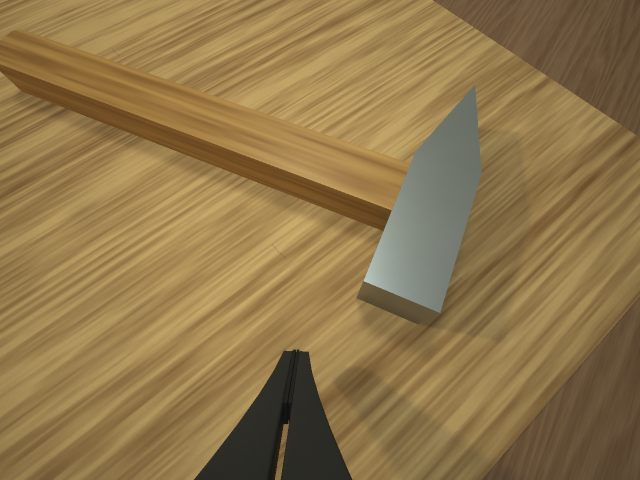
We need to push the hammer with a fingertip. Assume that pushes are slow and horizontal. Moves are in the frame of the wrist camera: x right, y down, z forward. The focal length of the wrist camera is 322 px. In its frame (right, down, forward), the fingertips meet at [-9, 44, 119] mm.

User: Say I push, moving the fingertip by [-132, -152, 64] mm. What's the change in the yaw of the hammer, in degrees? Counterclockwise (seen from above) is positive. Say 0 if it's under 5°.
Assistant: -8
